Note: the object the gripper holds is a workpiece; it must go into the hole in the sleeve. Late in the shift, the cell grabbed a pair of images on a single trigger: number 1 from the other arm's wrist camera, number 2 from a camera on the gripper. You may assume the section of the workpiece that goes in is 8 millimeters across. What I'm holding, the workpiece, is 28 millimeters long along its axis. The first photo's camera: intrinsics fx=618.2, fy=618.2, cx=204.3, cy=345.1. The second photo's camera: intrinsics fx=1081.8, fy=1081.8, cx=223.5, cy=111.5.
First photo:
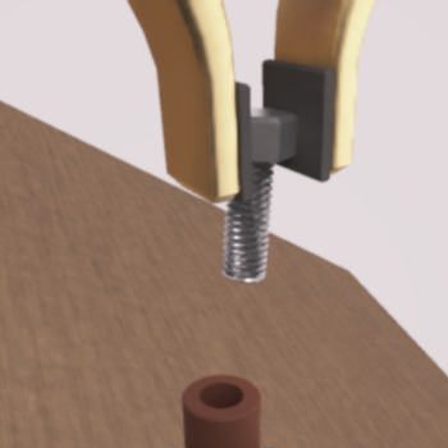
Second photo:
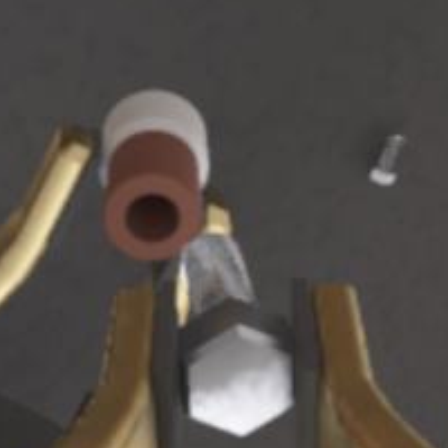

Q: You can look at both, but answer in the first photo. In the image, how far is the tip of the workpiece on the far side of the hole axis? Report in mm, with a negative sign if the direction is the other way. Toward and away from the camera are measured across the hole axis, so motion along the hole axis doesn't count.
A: 8
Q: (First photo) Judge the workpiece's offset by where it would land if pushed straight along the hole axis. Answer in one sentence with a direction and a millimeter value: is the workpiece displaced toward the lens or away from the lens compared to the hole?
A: It is displaced 8 mm away from the lens.
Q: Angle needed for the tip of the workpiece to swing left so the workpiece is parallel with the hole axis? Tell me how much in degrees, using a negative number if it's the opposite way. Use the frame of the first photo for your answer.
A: -3
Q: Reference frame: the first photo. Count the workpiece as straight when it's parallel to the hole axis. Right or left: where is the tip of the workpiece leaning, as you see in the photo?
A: left
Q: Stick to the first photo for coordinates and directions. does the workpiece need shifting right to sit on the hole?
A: no
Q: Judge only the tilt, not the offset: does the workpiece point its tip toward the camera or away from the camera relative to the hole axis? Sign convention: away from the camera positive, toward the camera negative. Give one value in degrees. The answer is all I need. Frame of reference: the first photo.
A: -3
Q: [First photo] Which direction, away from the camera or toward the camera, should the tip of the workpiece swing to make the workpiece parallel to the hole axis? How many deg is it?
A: away, 3°
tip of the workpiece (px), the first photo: [243, 275]
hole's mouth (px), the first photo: [221, 395]
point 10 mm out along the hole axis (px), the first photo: [220, 349]
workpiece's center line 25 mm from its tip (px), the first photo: [253, 130]
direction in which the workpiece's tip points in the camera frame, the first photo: [-0.03, 0.88, 0.47]
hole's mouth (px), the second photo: [152, 218]
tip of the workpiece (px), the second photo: [210, 256]
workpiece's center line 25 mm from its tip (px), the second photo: [237, 370]
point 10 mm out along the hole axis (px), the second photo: [151, 252]
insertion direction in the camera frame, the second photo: [-0.05, -0.39, 0.92]
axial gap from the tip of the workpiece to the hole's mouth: 21 mm
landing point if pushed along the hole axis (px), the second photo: [204, 185]
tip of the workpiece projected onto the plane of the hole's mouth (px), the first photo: [243, 370]
